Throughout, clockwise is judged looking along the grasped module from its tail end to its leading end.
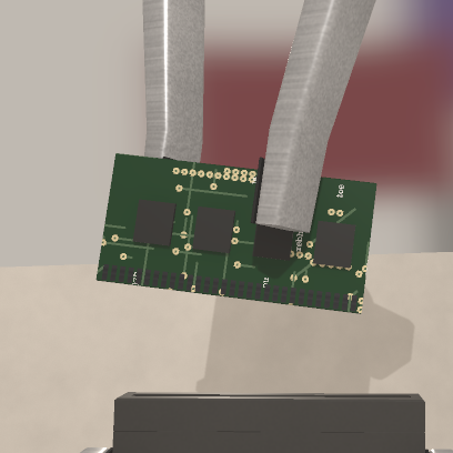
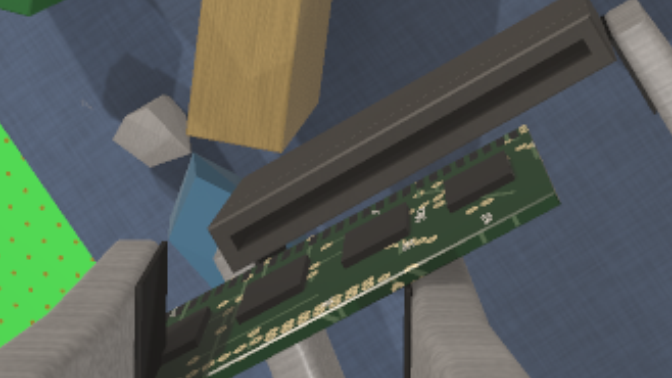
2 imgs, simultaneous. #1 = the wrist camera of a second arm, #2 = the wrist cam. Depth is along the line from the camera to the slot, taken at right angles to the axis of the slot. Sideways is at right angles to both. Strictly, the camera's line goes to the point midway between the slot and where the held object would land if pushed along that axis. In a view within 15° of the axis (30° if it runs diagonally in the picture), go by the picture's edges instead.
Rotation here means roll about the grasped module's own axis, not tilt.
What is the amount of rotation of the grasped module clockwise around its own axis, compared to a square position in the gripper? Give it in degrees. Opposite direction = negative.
-29
